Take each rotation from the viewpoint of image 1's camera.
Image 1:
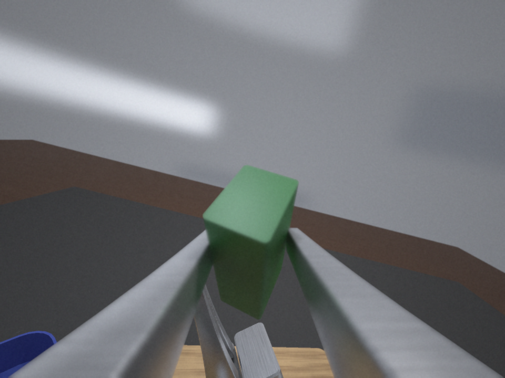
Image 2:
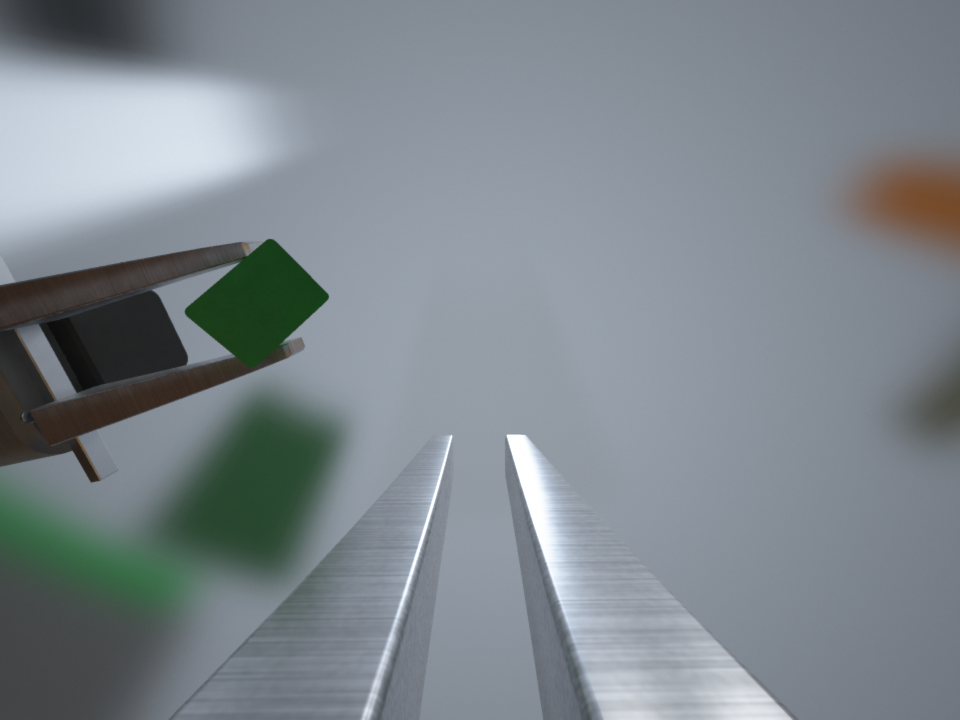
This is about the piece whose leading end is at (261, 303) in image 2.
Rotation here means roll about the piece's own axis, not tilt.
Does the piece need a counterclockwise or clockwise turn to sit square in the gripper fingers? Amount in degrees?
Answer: Counterclockwise, 26 deg

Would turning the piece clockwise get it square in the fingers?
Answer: No

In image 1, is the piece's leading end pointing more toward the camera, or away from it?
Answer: Away
